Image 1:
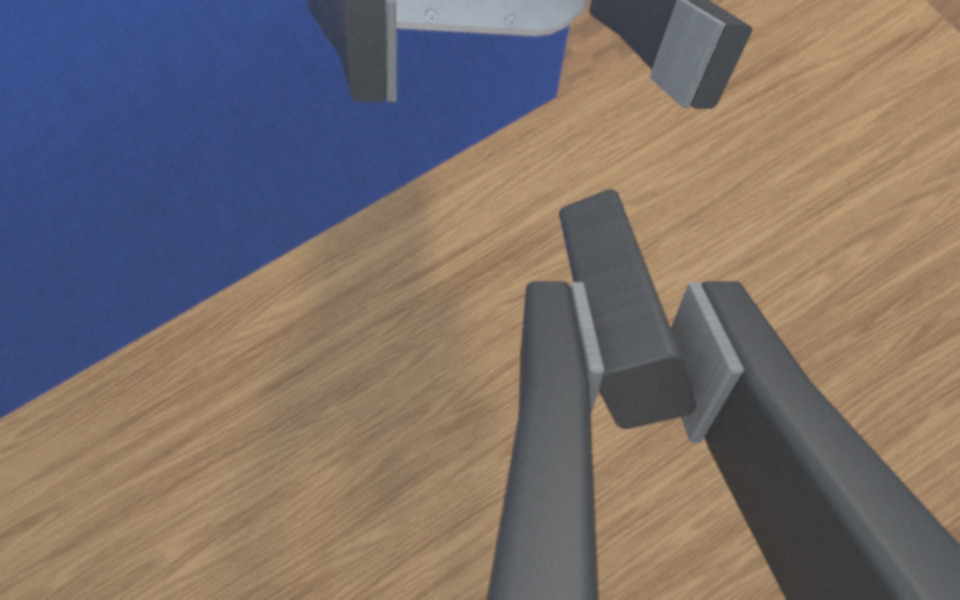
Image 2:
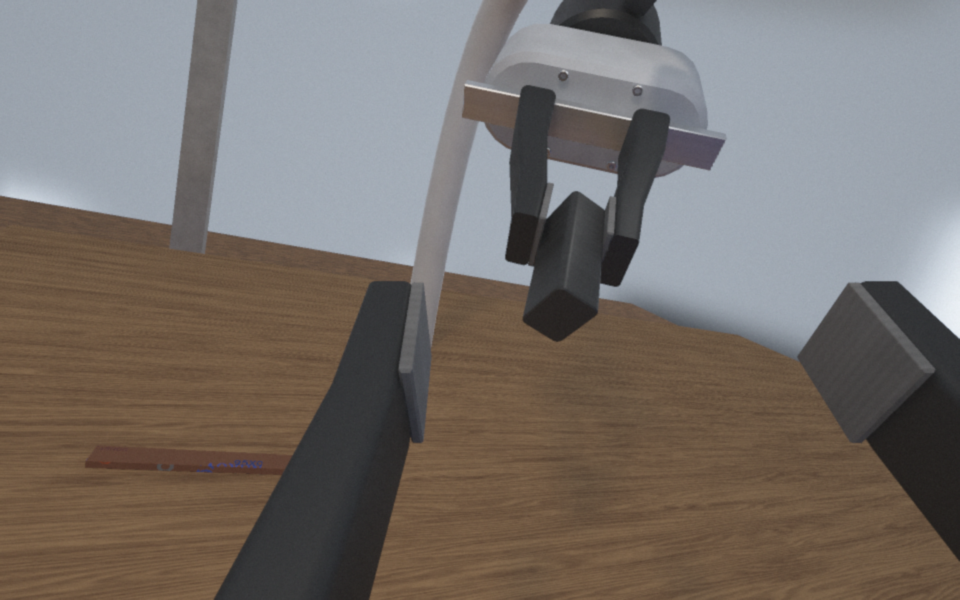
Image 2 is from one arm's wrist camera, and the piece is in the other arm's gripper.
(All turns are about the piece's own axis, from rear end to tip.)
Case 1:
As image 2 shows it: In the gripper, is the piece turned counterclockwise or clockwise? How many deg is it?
Clockwise, 25 degrees
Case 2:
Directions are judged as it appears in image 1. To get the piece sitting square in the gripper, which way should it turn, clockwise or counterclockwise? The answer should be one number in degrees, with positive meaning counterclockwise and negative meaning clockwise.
-25
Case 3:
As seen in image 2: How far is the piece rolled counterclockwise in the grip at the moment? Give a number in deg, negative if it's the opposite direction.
-25
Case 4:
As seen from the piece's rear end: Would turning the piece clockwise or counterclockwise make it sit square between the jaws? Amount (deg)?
Clockwise, 25 degrees
